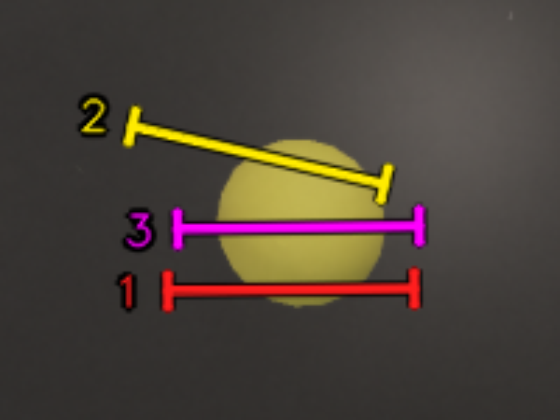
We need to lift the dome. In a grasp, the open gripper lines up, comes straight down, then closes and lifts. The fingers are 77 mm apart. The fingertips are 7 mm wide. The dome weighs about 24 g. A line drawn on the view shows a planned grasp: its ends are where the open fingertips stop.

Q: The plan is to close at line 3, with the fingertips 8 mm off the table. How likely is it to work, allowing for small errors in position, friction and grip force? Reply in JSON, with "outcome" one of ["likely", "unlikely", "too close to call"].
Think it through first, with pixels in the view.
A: Open fingertips: [177, 229] and [419, 226]
Way in: clear.
The fingers overlap it by 19 mm from their tips.
Width at the pads: 49 mm
Once gripped, the pads press on it about 20° from head-on.
Weight: about 24 g
Center of mass: [296, 229], 0 mm horizontally from the middle of where it's gripped
The pads can hold that.
Answer: {"outcome": "likely"}
